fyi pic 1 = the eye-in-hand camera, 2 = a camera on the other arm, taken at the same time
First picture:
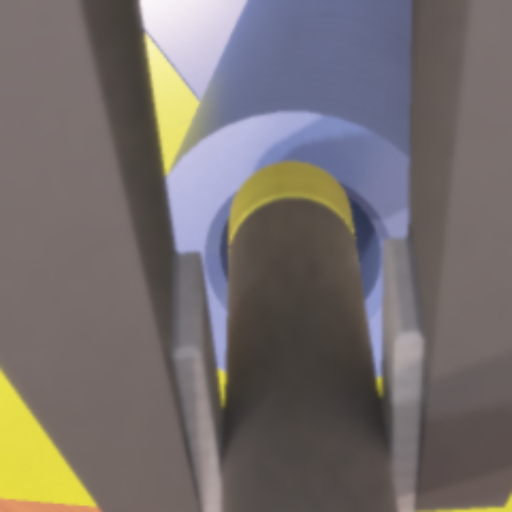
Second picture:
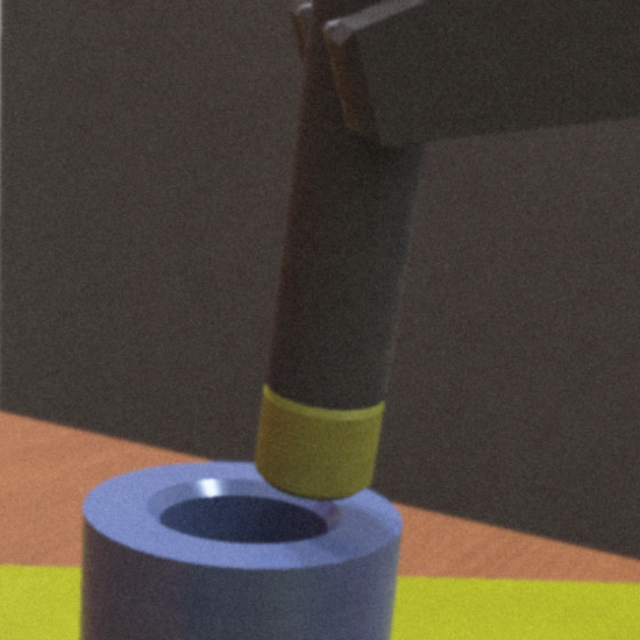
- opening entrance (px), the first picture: (298, 262)
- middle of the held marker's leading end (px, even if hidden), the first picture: (290, 216)
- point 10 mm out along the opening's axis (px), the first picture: (288, 306)
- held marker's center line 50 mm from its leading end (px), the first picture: (307, 484)
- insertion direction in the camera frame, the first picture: [0.12, -0.60, 0.79]
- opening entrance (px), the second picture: (245, 509)
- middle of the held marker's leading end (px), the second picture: (312, 478)
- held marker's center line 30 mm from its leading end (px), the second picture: (352, 200)
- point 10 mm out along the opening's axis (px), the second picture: (251, 417)
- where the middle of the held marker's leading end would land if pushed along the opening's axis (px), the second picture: (309, 509)
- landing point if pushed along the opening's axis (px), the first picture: (293, 202)
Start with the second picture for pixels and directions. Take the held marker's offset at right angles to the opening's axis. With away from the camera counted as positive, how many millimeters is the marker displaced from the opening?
1.4 mm
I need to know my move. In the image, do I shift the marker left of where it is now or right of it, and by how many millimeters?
Left of it, 6.8 mm
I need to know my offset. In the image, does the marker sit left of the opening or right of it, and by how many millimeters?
Right of it, 6.8 mm
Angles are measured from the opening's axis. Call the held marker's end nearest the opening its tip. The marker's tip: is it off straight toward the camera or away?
Away, by 7°.
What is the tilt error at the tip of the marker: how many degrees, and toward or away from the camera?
7° away from the camera
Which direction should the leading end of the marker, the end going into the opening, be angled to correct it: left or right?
right
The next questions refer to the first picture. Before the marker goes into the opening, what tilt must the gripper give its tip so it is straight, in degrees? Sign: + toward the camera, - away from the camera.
+4°
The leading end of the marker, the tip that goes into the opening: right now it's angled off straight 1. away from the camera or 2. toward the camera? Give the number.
1
